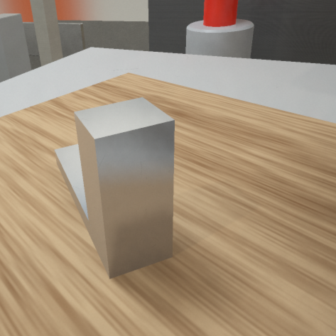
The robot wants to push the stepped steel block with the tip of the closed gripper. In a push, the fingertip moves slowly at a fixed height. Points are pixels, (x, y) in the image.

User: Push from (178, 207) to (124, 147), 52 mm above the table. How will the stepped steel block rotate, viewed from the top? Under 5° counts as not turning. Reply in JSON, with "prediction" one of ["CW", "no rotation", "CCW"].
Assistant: {"prediction": "no rotation"}
